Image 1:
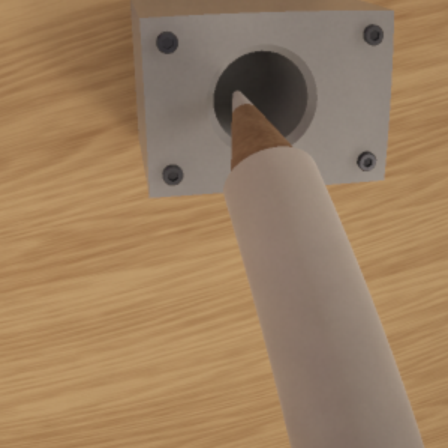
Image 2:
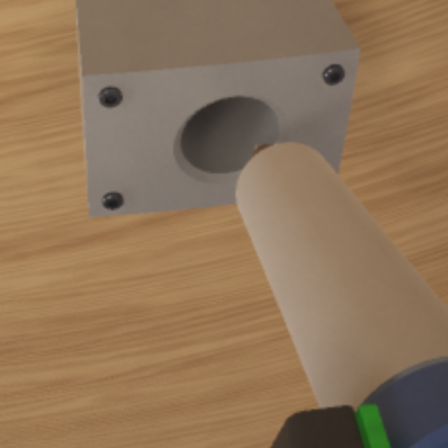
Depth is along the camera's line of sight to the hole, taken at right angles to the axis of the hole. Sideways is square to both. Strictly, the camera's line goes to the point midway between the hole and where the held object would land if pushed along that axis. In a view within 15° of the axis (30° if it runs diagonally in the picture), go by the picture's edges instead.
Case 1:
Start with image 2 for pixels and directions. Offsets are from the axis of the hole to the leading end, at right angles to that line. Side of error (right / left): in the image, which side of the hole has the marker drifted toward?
Right

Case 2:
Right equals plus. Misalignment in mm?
5.3 mm

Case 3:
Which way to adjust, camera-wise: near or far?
Near.

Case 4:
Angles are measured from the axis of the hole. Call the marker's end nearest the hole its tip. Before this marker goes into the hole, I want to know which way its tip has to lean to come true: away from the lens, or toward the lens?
Toward the lens

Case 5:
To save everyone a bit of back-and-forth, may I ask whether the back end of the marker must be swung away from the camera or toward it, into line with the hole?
Away

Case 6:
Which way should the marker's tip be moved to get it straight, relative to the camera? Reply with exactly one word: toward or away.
toward
